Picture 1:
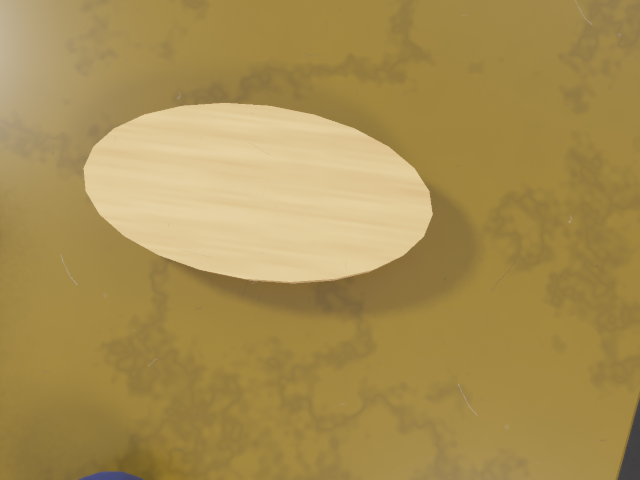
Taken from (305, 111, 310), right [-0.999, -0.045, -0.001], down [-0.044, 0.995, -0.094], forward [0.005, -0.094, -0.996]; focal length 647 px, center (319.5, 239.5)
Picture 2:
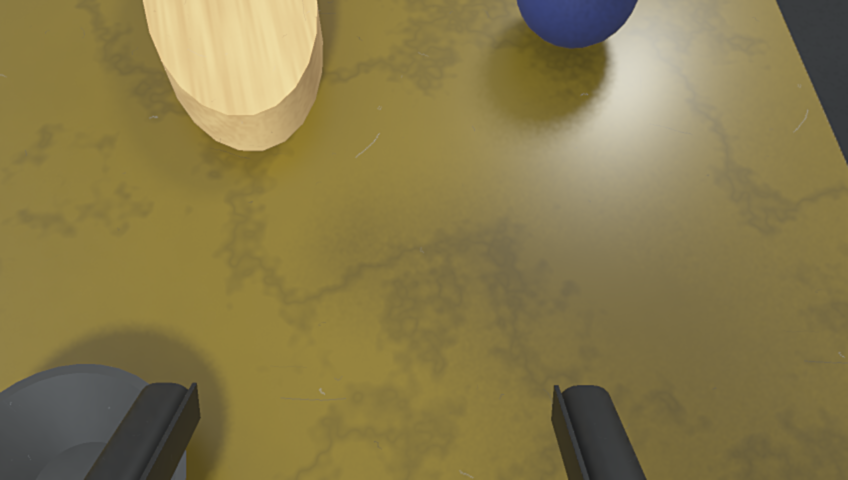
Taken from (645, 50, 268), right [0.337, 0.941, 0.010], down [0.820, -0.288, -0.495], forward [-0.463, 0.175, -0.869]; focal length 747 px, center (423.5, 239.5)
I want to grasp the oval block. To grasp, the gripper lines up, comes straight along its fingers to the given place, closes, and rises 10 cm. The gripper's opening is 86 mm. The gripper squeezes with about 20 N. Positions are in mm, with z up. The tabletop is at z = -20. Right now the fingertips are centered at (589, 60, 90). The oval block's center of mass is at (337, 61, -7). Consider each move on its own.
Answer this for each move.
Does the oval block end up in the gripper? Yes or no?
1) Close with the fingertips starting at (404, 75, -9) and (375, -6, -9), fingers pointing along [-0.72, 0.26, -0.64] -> No
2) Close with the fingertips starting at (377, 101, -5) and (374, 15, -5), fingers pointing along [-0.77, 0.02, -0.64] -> Yes
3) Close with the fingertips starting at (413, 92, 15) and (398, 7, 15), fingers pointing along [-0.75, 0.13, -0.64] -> No
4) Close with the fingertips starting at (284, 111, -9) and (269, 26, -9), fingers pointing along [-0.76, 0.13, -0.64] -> Yes
